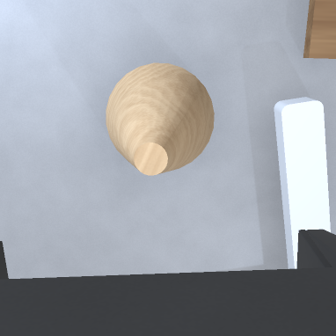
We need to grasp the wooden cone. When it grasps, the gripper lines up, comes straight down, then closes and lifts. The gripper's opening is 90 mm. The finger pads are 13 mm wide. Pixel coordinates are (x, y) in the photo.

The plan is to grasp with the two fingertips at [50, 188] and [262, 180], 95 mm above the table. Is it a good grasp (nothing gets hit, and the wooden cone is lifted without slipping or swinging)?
No
